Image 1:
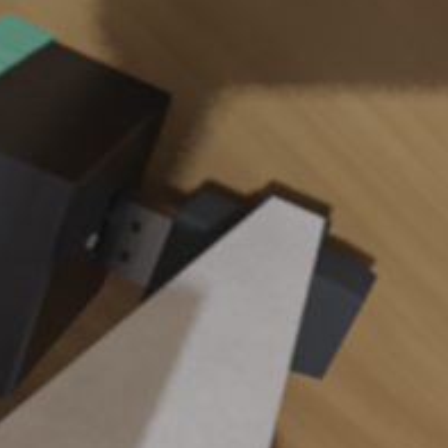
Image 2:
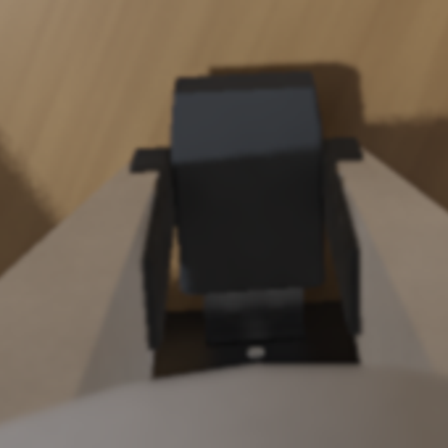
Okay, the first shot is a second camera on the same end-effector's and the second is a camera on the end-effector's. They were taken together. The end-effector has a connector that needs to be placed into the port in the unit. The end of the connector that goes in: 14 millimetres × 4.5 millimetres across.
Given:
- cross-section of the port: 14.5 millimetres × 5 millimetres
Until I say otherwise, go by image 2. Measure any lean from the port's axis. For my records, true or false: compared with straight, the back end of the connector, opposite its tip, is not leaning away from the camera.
True
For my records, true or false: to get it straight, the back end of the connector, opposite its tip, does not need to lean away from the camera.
False
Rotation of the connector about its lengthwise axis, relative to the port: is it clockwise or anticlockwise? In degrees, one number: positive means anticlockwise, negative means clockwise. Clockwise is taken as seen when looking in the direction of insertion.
0
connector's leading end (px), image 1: (111, 220)
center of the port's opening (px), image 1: (109, 219)
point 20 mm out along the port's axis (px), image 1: (238, 272)
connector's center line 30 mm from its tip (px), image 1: (298, 305)
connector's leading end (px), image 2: (255, 333)
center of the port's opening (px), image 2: (255, 334)
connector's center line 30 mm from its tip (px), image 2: (247, 142)
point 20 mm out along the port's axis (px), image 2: (249, 207)
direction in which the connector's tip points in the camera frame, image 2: [0.01, 0.95, 0.30]
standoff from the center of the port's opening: 0.3 mm
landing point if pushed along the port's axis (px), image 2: (255, 334)
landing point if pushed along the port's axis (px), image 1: (109, 220)
